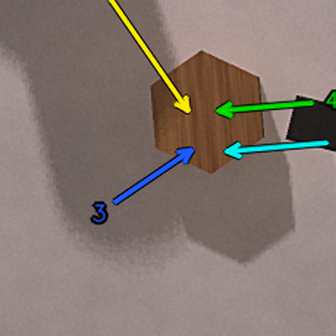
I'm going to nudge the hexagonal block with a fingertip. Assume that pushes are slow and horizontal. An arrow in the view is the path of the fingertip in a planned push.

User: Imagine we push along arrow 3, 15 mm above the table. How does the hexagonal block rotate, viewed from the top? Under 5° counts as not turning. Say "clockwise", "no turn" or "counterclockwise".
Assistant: counterclockwise

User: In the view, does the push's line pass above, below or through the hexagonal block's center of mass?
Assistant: Below it

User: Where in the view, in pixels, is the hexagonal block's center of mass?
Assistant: (208, 111)
